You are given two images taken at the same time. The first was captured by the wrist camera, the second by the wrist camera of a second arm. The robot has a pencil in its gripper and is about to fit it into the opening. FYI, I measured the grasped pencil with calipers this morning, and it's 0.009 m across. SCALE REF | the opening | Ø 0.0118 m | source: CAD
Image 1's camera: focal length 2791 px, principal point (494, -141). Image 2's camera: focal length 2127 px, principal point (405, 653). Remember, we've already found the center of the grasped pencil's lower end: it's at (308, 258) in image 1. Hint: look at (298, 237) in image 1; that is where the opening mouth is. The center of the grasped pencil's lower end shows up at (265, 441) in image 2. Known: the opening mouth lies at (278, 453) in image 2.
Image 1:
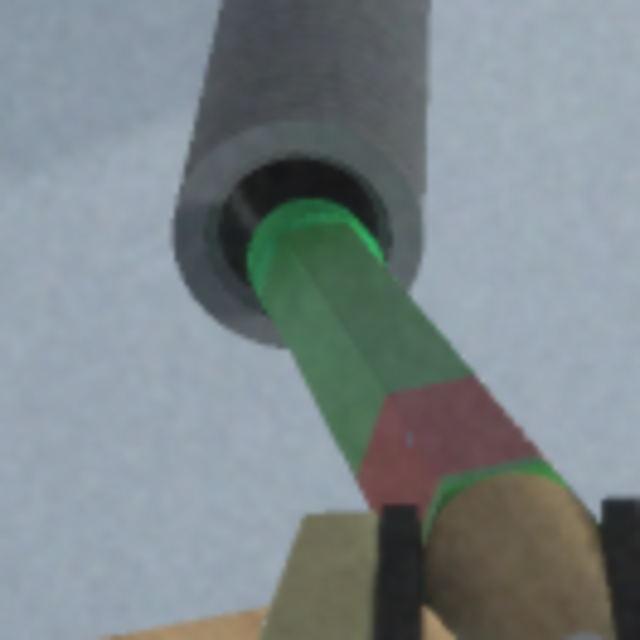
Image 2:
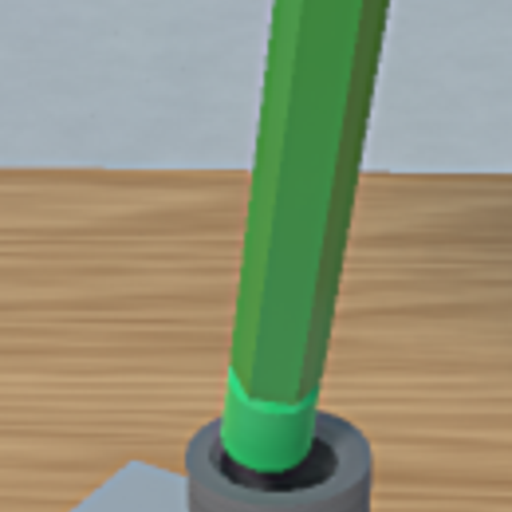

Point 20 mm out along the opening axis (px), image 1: (281, 369)
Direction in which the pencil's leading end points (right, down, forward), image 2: [-0.15, 0.54, 0.83]

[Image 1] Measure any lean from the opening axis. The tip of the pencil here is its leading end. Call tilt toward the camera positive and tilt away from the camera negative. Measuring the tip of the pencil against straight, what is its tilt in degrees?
-19°
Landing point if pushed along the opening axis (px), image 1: (309, 249)
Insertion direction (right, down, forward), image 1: [-0.01, -0.31, 0.95]

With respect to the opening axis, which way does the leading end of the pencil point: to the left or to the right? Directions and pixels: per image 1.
Left

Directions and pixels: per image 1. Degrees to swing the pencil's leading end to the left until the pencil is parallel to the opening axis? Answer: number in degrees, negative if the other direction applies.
-7
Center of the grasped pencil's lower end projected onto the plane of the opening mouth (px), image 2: (265, 453)
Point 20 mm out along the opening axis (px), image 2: (275, 273)
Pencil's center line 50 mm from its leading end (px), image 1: (398, 392)
